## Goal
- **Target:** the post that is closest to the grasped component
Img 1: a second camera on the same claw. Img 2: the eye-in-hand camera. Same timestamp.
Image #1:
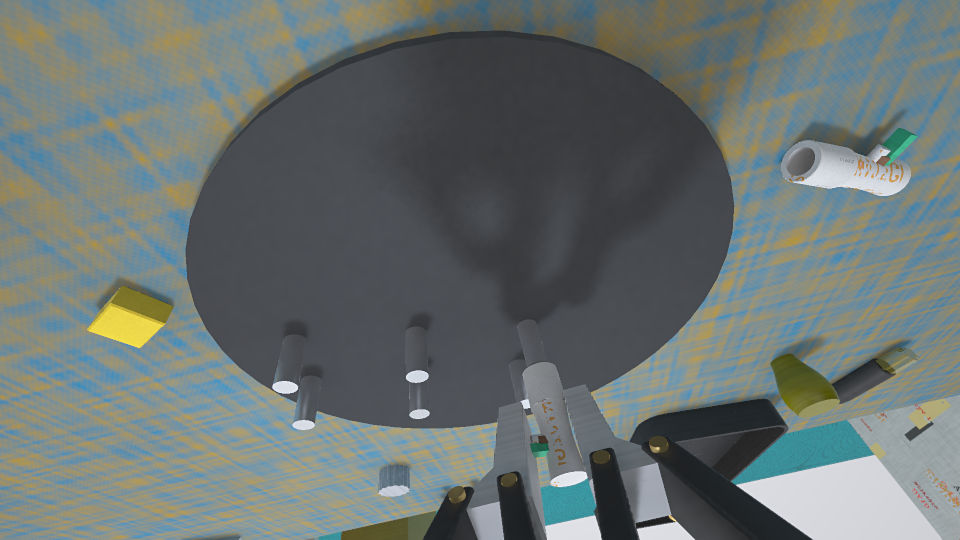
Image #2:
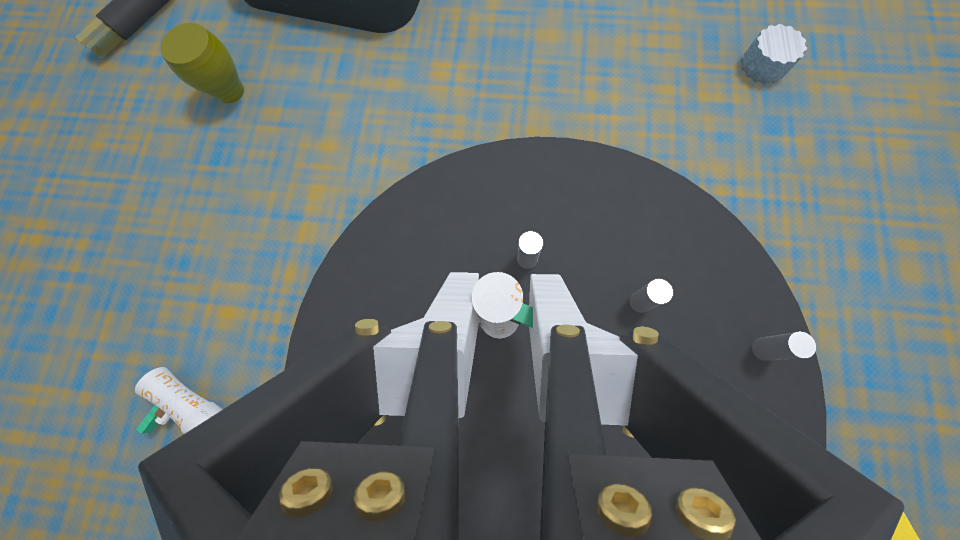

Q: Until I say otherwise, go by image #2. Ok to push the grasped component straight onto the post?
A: Yes. It's lined up and straight, so push it straight on.
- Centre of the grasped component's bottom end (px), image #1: (539, 371)
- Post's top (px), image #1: (538, 366)
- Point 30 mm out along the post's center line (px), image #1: (558, 442)
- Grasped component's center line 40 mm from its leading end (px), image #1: (569, 478)
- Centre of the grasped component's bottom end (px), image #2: (499, 318)
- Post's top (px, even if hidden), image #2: (499, 319)
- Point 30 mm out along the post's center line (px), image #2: (498, 304)
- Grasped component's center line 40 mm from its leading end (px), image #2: (497, 297)
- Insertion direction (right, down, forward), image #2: [0.05, 0.25, 0.97]
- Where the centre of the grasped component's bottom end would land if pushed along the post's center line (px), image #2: (499, 319)
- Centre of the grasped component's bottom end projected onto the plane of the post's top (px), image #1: (538, 366)

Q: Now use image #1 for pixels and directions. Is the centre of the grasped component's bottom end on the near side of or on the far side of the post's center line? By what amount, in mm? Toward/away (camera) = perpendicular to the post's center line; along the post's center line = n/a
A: 0.0 mm

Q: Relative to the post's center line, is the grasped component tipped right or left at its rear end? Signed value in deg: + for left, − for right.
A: 0
